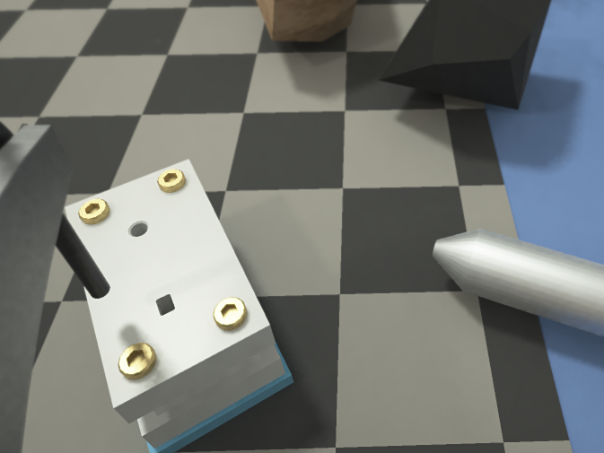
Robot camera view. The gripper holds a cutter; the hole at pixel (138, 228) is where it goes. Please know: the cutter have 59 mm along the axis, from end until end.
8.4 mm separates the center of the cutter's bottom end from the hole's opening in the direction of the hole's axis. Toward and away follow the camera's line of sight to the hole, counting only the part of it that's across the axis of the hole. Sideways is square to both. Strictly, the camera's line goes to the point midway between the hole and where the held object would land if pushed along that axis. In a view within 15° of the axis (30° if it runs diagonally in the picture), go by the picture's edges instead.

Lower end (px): (100, 291)
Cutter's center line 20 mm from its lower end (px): (56, 224)
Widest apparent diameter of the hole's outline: 18 px
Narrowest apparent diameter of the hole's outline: 12 px
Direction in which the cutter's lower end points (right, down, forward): [-0.04, 0.70, 0.71]
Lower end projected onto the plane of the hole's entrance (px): (117, 313)
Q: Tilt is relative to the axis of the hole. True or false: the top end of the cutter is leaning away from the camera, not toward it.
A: False
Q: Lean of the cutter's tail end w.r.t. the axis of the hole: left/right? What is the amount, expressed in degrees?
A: 1 deg right
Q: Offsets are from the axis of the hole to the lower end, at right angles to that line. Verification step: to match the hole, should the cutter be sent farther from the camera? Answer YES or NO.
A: YES
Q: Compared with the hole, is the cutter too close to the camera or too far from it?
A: Too close
